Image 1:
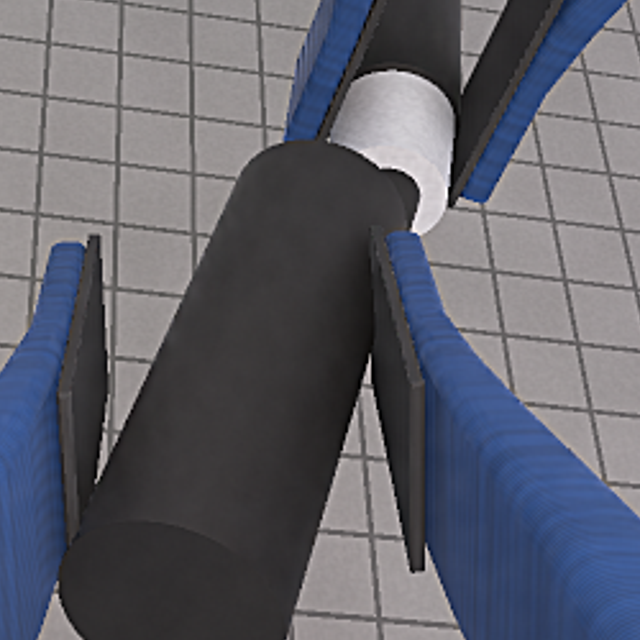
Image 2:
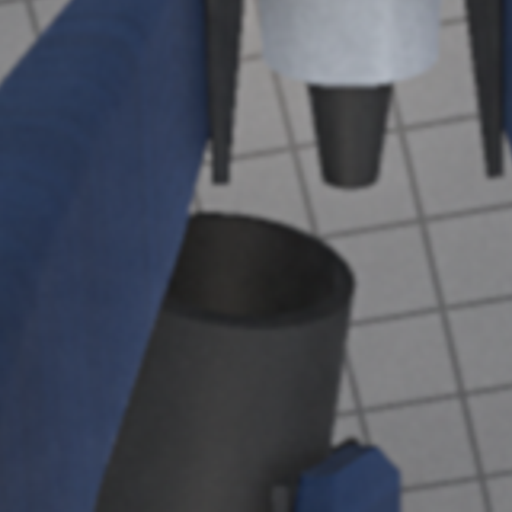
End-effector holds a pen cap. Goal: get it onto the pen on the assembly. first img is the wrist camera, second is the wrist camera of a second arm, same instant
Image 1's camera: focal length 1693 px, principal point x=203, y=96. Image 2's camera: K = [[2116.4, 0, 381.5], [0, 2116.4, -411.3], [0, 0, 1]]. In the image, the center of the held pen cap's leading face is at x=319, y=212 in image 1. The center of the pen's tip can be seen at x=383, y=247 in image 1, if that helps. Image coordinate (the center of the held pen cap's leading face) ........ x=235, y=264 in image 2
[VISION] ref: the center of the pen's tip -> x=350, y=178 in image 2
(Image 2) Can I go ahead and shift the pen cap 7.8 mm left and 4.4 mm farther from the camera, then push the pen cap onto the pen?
Not yet. That move goes the wrong way. Tilt the pen cap's back end 8 degrees right, pivoting on its leading end. Shift the pen cap 7.8 mm right and 4.4 mm farther from the camera. Then guide it straight on.
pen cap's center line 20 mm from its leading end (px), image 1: x=268, y=348
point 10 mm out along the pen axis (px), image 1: x=379, y=314
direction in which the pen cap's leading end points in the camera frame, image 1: [0.27, -0.50, 0.82]
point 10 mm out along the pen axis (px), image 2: x=350, y=317
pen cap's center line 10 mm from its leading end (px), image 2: x=215, y=404
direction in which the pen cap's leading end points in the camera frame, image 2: [0.14, -0.98, -0.13]
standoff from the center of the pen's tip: 4.0 mm
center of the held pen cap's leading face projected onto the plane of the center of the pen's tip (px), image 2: x=234, y=206
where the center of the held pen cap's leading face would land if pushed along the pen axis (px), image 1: x=322, y=187

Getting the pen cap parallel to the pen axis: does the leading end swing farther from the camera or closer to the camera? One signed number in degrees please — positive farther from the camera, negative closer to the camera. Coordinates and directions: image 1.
-1
